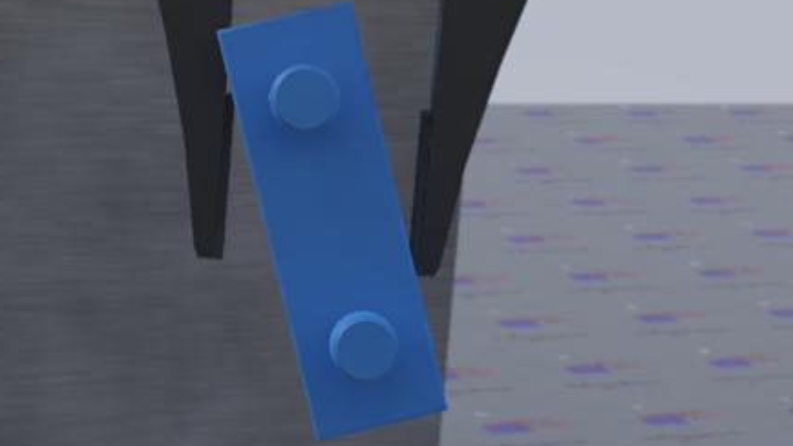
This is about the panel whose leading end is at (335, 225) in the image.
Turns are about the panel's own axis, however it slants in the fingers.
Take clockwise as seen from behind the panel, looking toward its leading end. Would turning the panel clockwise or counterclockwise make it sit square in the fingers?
counterclockwise

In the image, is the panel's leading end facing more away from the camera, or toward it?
toward

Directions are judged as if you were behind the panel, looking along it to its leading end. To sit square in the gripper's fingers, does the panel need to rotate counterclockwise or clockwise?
counterclockwise
